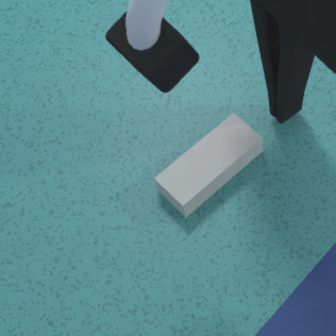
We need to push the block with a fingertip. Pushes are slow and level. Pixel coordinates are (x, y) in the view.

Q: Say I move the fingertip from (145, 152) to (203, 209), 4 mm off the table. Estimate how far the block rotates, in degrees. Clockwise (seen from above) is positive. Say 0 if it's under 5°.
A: -51
